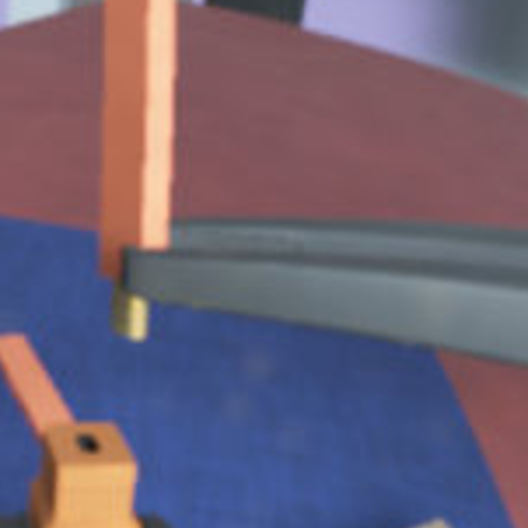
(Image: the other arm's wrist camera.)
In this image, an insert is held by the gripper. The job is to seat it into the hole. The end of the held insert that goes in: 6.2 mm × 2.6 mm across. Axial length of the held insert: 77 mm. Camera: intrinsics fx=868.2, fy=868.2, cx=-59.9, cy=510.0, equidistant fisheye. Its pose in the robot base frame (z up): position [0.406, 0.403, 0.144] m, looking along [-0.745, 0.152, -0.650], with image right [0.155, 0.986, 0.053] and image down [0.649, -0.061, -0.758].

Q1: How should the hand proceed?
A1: Swing the insert's tail end 4° closer to the camera, pivoting on its tip. Turn it 20° clockwise, as seen from its tail end. Move the insert 4.0 mm left and 0.9 mm closer to the camera. Then guide it straight in.
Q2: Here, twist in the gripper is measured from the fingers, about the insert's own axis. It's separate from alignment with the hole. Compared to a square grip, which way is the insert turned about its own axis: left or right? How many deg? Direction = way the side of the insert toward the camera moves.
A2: Hard to tell from this view: somewhere between 11° right and 45° right. I'd look again from closer, or from another side.
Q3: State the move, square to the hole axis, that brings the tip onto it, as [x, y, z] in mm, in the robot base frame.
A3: [-0.6, -4.1, -0.2]
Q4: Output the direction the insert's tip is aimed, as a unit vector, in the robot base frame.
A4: [0.28, 0.01, -0.96]
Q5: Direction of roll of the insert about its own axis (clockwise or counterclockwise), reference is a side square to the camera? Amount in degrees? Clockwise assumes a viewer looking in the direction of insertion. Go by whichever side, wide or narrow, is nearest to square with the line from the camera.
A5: Hard to tell from this view: probably between 19° counterclockwise and 53° counterclockwise. I'd look again from closer, or from another side.
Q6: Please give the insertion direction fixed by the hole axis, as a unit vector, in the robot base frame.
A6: [0.21, 0.02, -0.98]
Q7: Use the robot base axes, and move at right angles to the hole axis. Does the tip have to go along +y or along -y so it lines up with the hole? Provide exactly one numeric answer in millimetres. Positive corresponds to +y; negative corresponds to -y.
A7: -4.1
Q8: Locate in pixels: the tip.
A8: [126, 333]
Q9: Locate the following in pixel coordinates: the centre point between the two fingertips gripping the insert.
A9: [114, 256]
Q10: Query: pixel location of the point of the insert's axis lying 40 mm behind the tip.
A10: [138, 21]
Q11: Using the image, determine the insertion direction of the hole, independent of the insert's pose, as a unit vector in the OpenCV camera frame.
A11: [0.00, 0.88, 0.48]
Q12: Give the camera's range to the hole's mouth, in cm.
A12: 11.8 cm
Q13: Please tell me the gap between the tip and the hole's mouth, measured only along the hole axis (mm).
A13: 15.7 mm
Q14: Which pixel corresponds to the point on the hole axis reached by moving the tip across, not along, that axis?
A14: [95, 332]
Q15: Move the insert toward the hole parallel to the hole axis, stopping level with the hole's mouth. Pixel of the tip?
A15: [117, 443]
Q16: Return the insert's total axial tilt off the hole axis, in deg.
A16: 4°
